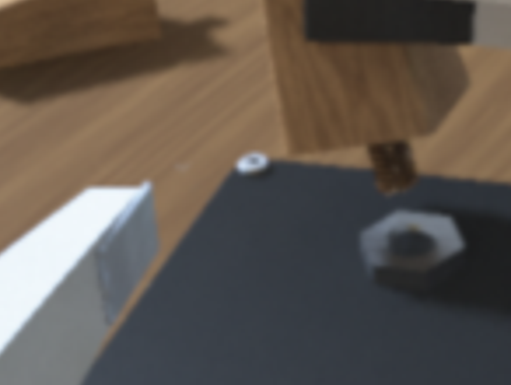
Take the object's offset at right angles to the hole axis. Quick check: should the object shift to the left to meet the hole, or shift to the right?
It should shift to the right.

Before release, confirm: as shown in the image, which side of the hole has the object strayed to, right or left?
Left

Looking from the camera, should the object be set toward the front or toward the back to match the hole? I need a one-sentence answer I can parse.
It should be set toward the front.

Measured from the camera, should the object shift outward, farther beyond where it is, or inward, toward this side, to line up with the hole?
Inward

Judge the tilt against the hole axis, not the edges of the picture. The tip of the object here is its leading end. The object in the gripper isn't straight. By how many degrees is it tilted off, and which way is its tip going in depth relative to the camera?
13°, tip toward the camera

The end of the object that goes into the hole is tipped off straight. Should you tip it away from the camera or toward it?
away

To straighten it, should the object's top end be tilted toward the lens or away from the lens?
Toward the lens, 13 degrees.

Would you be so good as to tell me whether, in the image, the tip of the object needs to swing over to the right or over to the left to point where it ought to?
It needs to swing 11° over to the left.

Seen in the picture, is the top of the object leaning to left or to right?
left
